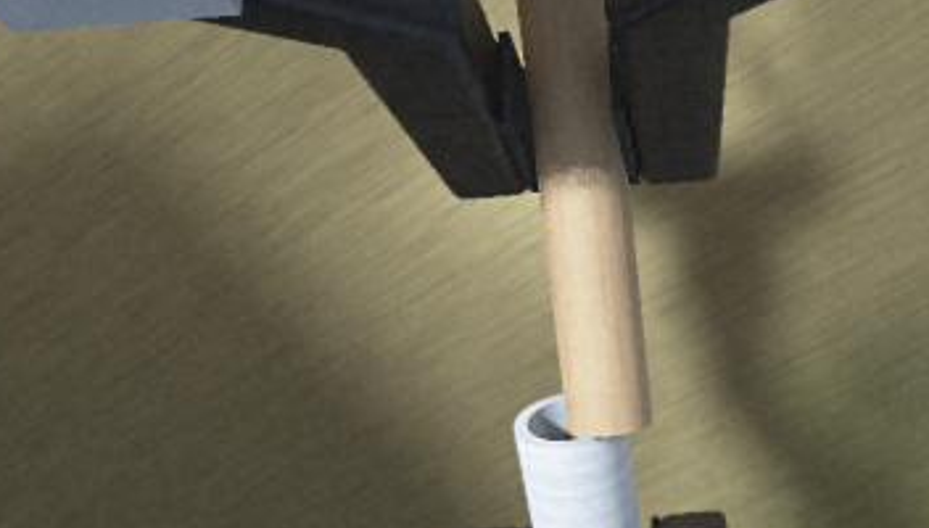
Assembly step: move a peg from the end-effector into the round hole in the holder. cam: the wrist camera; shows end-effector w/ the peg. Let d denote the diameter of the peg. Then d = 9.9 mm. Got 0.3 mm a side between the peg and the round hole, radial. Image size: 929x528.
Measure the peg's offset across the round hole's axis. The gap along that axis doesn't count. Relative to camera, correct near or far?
Far
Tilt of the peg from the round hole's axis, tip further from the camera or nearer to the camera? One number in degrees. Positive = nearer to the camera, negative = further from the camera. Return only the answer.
16
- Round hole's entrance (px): (570, 418)
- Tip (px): (610, 426)
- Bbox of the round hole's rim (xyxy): [526, 398, 612, 441]
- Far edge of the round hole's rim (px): (567, 399)
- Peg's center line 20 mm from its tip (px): (591, 254)
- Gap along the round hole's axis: 1.7 mm
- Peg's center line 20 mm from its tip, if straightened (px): (588, 265)
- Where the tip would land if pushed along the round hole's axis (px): (612, 438)
